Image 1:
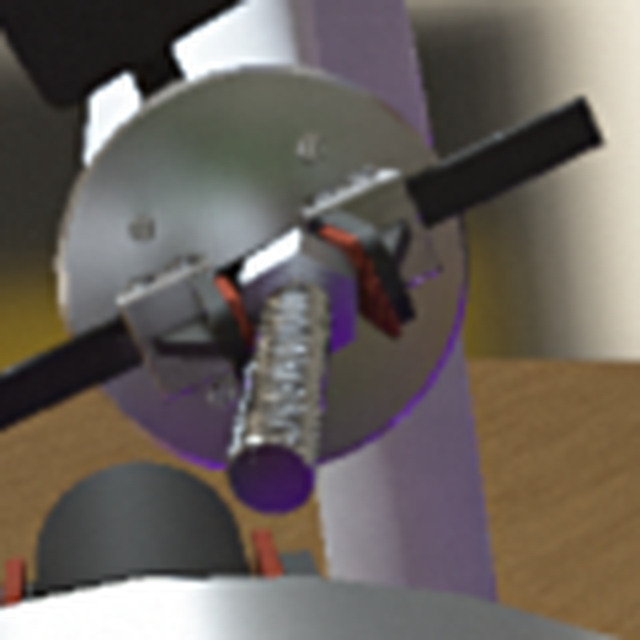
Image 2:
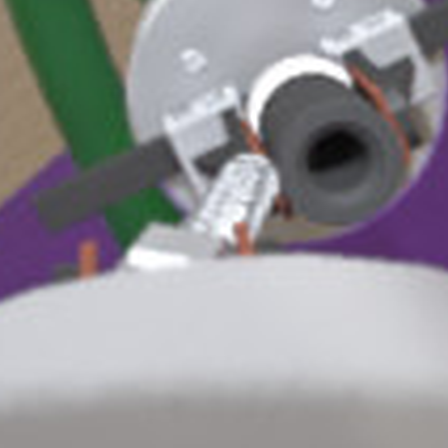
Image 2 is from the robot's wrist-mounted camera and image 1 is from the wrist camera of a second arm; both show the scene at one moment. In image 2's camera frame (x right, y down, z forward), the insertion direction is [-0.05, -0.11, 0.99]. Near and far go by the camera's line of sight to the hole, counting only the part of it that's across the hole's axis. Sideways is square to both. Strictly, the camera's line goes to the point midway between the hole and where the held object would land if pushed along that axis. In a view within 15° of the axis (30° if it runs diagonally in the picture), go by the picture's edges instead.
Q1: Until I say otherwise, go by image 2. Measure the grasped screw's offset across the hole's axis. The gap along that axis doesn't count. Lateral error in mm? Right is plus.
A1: -15 mm

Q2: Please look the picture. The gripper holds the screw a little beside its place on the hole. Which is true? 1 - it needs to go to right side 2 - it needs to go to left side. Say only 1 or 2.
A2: 1
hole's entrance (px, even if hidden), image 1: (139, 555)
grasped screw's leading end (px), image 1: (269, 478)
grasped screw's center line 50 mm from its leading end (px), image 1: (301, 293)
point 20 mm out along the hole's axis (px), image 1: (130, 472)
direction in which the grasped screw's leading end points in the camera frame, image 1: [-0.17, 0.37, -0.91]
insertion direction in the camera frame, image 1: [0.07, 0.27, -0.96]
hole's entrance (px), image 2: (340, 164)
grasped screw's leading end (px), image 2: (250, 182)
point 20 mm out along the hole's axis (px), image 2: (366, 200)
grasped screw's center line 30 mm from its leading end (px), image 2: (209, 249)
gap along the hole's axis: 4 mm
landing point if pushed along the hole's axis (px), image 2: (248, 176)
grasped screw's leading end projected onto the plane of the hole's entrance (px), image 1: (275, 494)
